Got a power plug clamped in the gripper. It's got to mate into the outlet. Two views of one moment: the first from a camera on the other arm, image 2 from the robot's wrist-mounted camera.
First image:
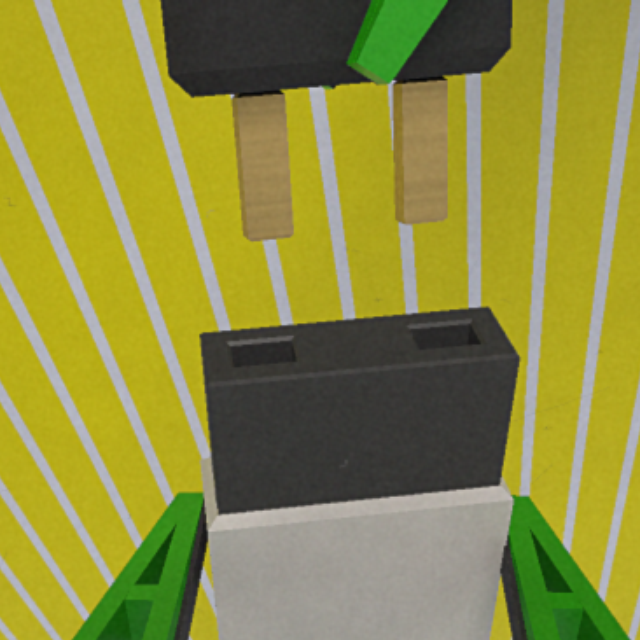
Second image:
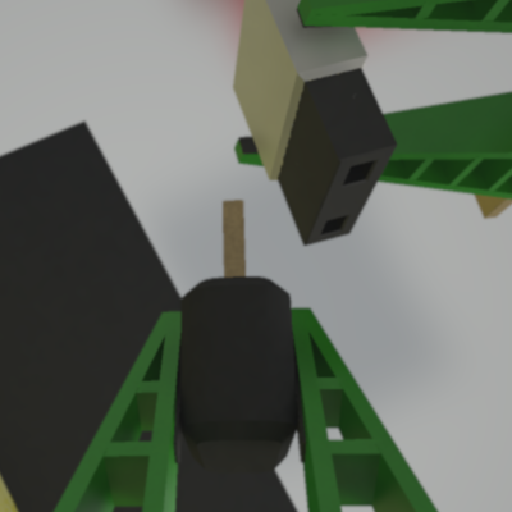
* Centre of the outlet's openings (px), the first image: [355, 342]
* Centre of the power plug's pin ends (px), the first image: [345, 230]
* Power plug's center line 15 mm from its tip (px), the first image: [340, 112]
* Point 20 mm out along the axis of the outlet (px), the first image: [359, 175]
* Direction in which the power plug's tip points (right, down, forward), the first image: [0.08, 0.91, 0.41]
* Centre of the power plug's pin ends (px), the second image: [233, 233]
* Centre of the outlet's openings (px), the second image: [346, 202]
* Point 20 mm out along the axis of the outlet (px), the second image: [380, 282]
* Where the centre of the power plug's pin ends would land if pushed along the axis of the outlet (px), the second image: [230, 225]
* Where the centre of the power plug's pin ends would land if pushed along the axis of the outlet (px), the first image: [345, 243]
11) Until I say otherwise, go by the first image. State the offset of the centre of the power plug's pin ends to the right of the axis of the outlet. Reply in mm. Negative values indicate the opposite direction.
-1.5
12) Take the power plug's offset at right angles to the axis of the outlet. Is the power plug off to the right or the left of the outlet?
It's off to the left.
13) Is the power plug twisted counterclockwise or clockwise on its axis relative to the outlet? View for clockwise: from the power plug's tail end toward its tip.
Counterclockwise
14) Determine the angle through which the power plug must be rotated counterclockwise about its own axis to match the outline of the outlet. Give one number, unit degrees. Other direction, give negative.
-6
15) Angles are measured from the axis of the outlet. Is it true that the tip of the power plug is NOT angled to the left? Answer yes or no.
yes
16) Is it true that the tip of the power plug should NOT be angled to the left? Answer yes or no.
no
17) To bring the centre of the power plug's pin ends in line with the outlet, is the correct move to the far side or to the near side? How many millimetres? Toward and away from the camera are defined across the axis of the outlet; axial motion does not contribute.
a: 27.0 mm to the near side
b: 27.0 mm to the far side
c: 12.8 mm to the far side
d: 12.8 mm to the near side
a
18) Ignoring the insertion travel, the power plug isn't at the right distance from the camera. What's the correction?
Bring it closer to the camera.
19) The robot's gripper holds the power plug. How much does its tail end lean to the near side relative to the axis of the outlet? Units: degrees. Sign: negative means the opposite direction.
-17
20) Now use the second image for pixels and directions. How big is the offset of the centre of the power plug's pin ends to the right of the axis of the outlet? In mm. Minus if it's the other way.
-24.1
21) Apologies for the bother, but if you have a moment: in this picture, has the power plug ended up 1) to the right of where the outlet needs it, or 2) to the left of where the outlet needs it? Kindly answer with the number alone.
2
